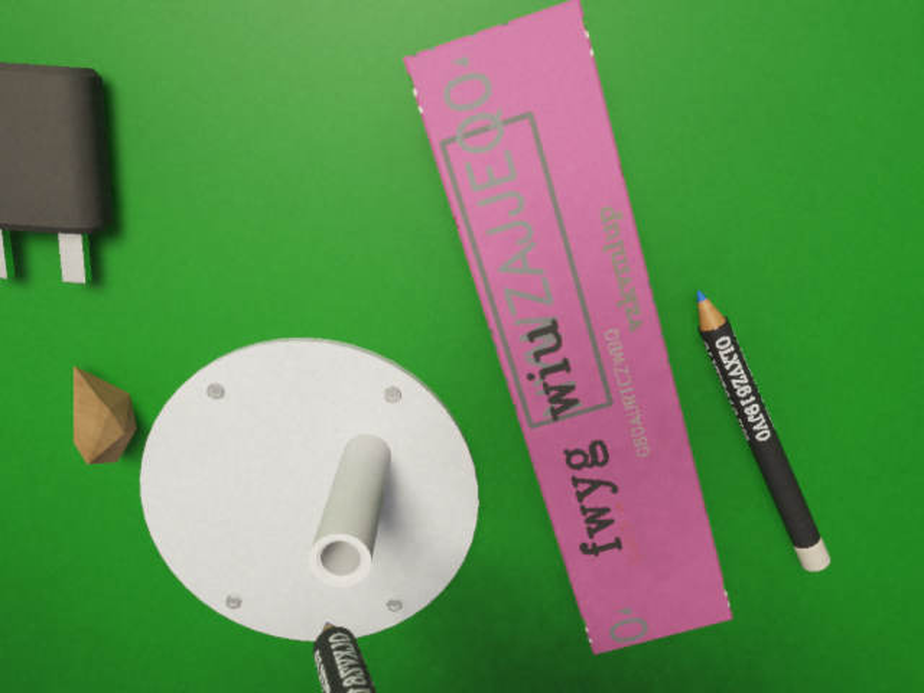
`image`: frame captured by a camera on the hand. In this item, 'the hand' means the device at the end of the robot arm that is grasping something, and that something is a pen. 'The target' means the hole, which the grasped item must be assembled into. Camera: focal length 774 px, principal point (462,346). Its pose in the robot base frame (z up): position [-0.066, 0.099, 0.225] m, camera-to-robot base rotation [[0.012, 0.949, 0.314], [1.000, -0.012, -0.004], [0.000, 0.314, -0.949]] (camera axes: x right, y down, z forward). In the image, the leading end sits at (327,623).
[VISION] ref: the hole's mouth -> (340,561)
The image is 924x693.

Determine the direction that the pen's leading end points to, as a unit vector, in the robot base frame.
[0.20, -0.31, -0.93]

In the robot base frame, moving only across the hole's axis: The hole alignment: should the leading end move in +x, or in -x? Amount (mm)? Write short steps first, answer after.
Move right ≈ -0.7 mm, along [0.27, 0.96, 0.00]
Move away from the camera ≈ -3.0 mm, along [0.96, -0.27, 0.00]
x: -0.7 × 0.27 + -3.0 × 0.96 = -3.1 mm
Answer: 3.1 mm -x

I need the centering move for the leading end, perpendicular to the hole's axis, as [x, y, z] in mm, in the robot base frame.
[-3.1, 0.1, 0.0]

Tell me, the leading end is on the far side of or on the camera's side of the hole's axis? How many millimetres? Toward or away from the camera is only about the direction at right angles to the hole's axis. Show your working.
Leading end at (327,623), hole at (340,561)
Gap along the axis ≈ 19.6 mm
Pushed straight in, it lands at (340,571)
Its miss has a component of 10.4 px away from the camera
Scale that way ≈ 3.49 px/mm
Offset = 10.4 / 3.49 = 3.0 mm
Answer: 3.0 mm to the far side

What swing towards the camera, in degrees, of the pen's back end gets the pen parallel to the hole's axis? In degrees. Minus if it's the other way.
-17

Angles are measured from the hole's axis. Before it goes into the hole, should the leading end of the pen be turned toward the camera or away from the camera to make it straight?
toward

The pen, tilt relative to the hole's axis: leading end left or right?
left

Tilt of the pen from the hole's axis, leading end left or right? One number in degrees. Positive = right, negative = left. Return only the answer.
-14

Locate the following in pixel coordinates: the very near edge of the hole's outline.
(344,544)

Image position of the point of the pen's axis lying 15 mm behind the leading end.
(337,656)

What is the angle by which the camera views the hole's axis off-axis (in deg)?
35

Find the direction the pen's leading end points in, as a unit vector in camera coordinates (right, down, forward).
[-0.31, -0.10, 0.95]

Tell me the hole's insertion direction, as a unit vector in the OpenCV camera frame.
[0.00, -0.31, 0.95]

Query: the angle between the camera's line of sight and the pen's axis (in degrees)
26
